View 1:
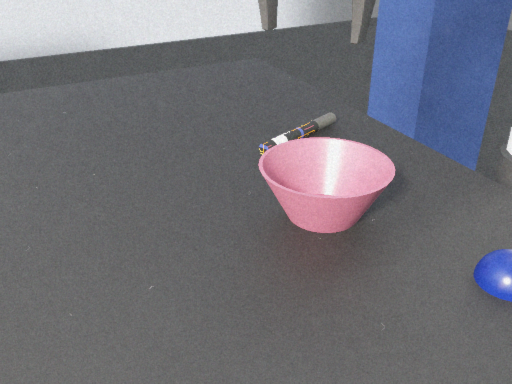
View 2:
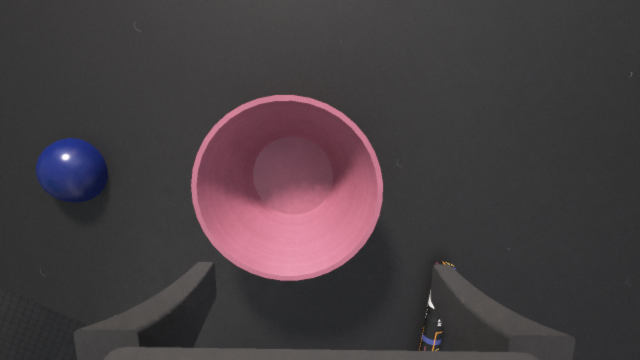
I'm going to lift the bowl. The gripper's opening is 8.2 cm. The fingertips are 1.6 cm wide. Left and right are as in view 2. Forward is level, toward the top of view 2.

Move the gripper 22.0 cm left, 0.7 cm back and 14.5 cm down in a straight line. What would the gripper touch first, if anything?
Nothing
